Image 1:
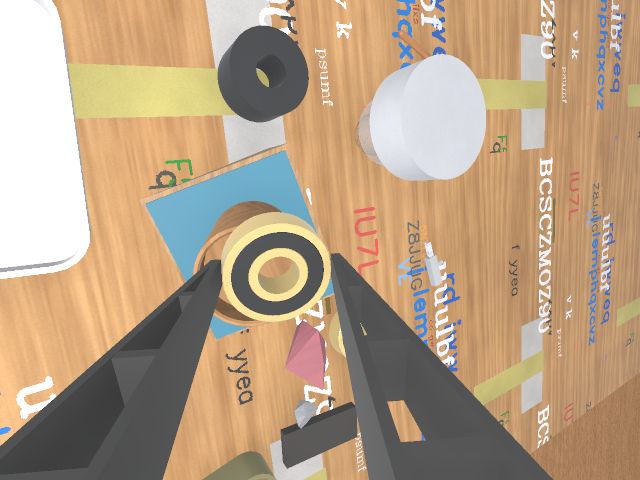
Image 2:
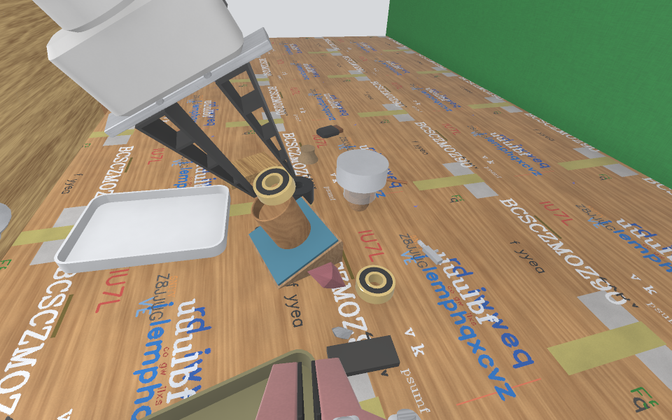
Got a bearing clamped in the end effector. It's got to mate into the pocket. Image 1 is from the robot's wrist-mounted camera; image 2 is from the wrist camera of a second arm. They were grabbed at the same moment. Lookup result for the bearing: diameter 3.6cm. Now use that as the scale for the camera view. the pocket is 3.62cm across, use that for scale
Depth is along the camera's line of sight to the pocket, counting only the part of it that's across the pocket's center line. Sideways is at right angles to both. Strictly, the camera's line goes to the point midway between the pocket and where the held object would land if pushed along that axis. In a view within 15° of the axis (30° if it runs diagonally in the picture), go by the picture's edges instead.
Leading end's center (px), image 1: (273, 260)
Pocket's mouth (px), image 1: (249, 278)
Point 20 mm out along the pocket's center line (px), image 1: (246, 301)
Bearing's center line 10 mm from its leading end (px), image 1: (278, 273)
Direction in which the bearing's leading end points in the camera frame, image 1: [-0.26, -0.38, 0.89]
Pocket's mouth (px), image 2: (270, 202)
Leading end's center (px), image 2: (276, 189)
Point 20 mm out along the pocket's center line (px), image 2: (260, 188)
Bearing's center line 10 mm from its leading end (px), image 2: (273, 182)
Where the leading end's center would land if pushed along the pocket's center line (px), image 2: (278, 192)
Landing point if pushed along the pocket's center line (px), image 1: (273, 255)
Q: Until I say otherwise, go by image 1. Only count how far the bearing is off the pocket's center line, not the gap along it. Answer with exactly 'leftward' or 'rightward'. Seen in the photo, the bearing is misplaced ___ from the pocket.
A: rightward
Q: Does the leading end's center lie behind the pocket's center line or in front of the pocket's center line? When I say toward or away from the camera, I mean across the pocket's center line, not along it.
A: In front
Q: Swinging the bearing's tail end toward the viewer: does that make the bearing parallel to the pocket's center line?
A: Yes
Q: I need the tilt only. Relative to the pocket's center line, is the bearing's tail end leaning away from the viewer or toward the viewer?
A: Away
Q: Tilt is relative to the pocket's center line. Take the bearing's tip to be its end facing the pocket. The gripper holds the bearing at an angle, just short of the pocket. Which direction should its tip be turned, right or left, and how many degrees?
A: Right, 8 degrees
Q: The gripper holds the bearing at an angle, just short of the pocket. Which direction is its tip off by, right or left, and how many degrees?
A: Left, 8 degrees
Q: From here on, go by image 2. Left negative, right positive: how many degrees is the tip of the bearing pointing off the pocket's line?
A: -5°
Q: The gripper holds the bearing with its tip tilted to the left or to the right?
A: The tip is tilted to the left.
